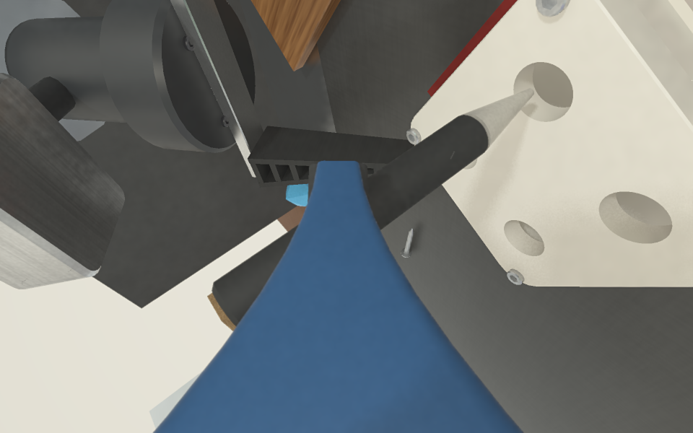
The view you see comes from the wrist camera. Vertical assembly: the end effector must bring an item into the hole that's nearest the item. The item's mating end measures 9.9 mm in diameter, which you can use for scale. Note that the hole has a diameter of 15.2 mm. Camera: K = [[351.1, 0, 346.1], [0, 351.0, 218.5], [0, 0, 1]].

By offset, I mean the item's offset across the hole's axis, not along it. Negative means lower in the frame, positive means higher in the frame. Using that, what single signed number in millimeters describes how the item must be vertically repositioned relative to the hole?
-2 mm
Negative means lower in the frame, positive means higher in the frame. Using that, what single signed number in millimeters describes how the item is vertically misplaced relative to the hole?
+2 mm
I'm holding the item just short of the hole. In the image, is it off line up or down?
up
